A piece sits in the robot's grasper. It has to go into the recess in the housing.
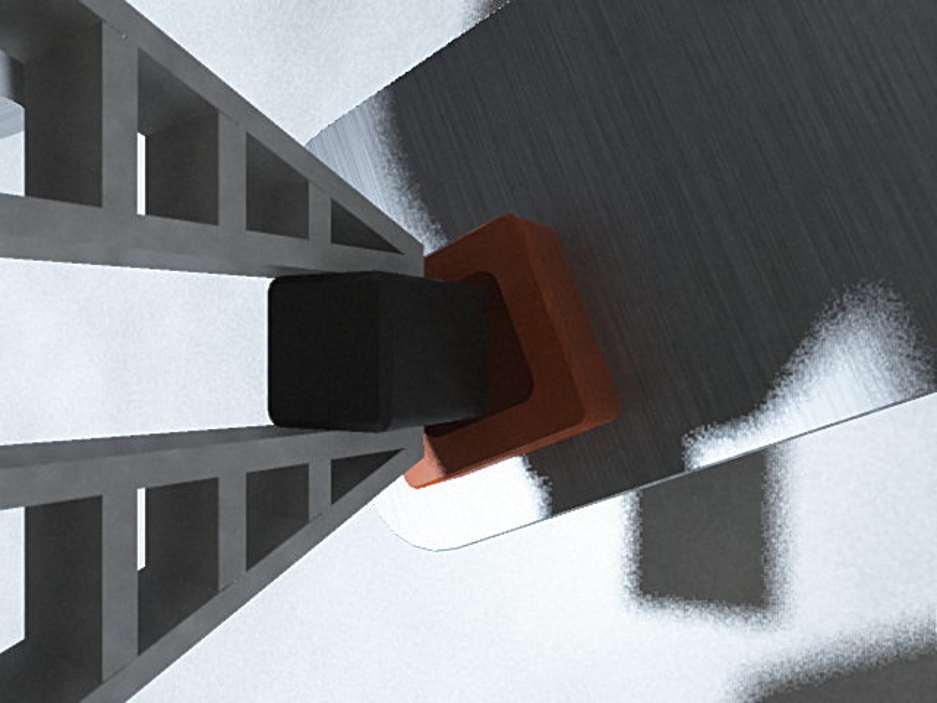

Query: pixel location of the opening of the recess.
(457, 355)
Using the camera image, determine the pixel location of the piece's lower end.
(434, 351)
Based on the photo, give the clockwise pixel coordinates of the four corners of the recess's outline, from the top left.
(383, 319), (491, 263), (539, 396), (425, 443)
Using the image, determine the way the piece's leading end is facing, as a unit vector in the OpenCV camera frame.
[0.47, 0.00, 0.88]
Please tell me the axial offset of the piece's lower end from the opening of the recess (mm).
1.4 mm
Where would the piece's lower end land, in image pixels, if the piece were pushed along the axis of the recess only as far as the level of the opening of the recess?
(440, 351)
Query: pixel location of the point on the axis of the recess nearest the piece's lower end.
(451, 355)
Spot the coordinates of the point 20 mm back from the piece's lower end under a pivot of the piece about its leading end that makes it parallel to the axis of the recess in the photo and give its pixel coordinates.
(321, 351)
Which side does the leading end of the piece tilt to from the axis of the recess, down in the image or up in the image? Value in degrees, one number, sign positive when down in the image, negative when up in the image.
0
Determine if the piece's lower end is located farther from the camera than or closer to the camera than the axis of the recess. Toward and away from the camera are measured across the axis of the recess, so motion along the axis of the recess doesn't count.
farther
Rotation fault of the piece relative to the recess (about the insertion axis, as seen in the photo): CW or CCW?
CW
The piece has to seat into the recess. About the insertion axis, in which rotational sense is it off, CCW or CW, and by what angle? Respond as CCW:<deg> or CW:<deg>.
CW:22
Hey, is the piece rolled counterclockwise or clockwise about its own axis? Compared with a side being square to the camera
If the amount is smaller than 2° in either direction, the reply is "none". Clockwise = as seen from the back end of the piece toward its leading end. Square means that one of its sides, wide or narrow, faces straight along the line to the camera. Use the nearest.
none
